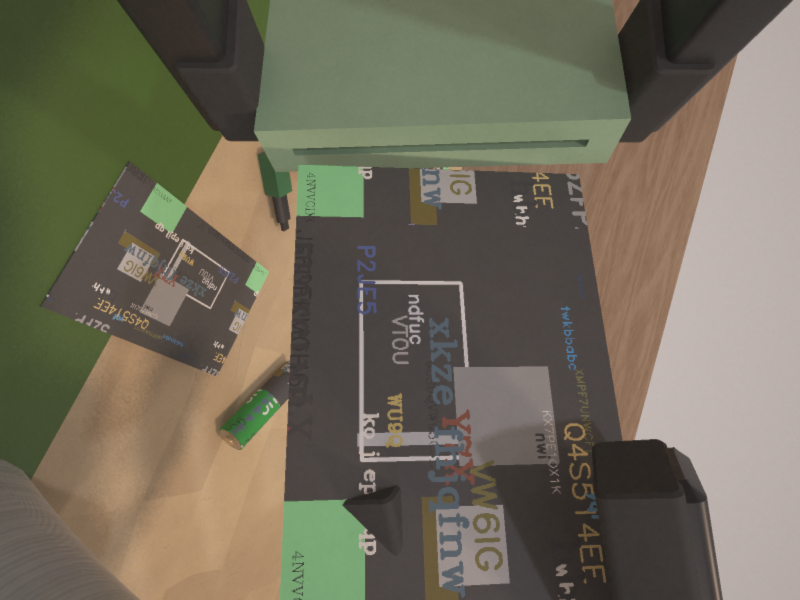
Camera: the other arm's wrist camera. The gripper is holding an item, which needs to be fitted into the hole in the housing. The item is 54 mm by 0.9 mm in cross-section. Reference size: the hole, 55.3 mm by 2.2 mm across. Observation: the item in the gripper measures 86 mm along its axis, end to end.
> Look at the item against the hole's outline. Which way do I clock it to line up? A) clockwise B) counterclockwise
B
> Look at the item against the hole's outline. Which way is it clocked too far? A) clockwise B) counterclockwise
A
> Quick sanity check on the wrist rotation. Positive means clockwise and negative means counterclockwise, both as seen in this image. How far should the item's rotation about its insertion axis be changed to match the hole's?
-9.7°
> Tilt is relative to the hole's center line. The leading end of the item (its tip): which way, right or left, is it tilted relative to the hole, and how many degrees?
Left, 2.2°
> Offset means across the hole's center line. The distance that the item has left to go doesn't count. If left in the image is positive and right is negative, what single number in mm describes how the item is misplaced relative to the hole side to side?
-0.8 mm
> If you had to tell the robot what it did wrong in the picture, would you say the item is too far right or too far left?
I'd say it's too far right.
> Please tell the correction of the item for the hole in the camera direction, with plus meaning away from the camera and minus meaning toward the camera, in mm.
-2.5 mm
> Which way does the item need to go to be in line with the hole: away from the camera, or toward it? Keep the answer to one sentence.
It needs to go toward the camera.
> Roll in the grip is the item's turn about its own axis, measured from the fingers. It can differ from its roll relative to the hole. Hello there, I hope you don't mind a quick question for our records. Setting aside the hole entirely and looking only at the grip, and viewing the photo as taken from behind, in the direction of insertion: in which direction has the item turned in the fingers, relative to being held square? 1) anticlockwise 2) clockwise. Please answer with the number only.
2
